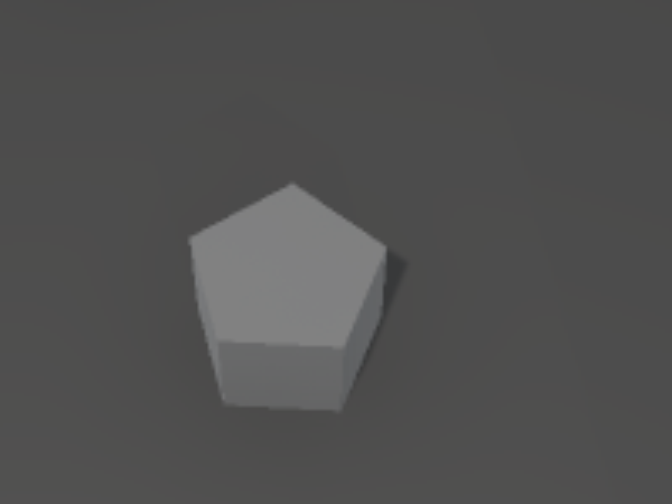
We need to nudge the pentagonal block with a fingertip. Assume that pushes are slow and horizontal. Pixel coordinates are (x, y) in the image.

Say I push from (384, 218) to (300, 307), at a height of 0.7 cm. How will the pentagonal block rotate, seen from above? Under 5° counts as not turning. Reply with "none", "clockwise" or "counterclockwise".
none
